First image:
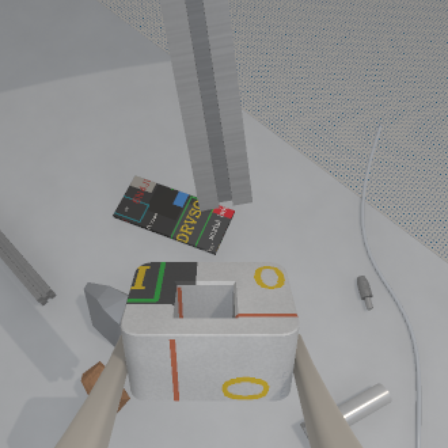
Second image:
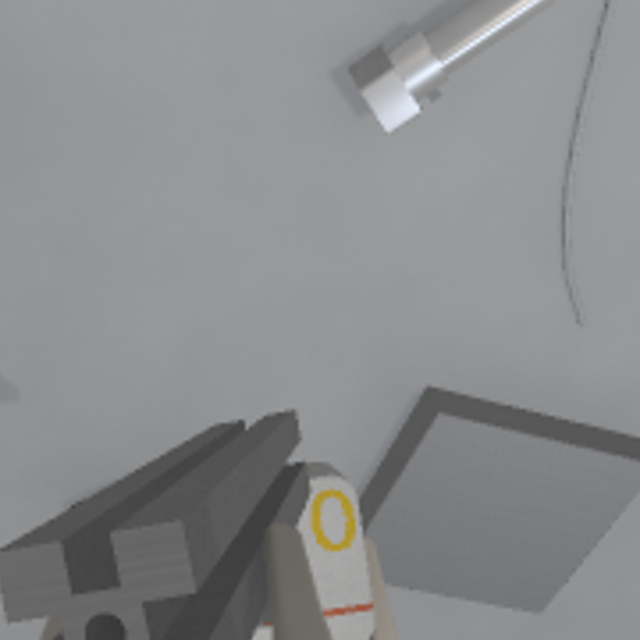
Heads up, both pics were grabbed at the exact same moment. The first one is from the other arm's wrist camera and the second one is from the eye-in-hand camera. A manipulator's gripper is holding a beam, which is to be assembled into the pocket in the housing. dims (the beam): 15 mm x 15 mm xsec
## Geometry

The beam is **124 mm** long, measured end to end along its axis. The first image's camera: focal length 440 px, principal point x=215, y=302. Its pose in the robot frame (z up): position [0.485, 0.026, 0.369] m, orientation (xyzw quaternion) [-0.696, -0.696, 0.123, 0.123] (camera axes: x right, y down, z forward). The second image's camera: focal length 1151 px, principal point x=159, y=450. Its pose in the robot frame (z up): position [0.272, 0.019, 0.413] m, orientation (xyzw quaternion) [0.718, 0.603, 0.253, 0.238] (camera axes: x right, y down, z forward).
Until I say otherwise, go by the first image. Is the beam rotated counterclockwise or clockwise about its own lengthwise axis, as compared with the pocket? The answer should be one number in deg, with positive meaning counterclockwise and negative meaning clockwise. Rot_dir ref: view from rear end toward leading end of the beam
+2
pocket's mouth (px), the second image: x=249, y=588
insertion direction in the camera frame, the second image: [0.02, -0.11, 0.99]

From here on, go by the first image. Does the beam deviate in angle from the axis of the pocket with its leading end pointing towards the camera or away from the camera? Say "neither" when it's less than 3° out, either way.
neither

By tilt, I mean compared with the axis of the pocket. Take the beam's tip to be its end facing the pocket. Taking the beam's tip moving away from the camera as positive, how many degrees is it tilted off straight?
-2°

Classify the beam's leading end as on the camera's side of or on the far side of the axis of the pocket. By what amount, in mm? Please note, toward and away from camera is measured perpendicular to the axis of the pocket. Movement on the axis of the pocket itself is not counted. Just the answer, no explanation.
far side, 27.4 mm
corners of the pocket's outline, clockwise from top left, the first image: x=176, y=282, x=233, y=282, x=235, y=316, x=172, y=316
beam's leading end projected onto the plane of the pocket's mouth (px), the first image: x=224, y=249
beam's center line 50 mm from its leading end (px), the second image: x=227, y=496
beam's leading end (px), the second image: x=262, y=457
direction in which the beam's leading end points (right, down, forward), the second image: [0.18, -0.10, 0.98]
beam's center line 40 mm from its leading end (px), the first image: x=200, y=42
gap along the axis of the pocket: 17.2 mm
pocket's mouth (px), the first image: x=204, y=298

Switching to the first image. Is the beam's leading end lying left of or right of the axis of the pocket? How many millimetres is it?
right, 5.7 mm

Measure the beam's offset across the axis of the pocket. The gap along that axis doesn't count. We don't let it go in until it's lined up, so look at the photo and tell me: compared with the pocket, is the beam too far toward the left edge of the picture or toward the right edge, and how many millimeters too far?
Toward the right edge, 5.7 mm

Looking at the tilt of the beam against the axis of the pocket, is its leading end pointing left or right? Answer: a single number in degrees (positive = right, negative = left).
+9

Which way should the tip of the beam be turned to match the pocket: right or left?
Left
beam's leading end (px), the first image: x=224, y=197

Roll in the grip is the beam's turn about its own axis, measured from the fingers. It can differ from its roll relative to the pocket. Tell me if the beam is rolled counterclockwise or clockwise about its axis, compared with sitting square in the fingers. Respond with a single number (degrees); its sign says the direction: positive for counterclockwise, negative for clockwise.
+11
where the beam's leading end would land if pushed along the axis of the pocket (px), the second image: x=256, y=447
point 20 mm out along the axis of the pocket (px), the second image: x=255, y=613

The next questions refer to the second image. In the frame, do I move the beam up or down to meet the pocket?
down

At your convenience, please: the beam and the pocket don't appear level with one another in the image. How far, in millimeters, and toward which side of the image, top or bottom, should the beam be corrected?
Toward the bottom, 27.9 mm
